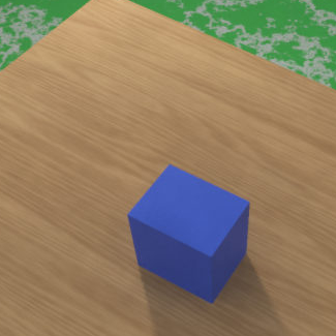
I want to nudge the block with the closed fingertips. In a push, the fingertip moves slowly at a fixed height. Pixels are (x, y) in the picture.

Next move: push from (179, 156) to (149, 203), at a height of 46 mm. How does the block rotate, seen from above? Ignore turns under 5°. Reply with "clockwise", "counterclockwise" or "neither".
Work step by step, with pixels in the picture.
In the picture, it goes mostly down.
The center of mass is at (191, 235). Projected to the push's height, it's at (190, 223).
The push's line passes left of the center of mass.
Pushing down, left of the center of mass, turns it counterclockwise.
Answer: counterclockwise
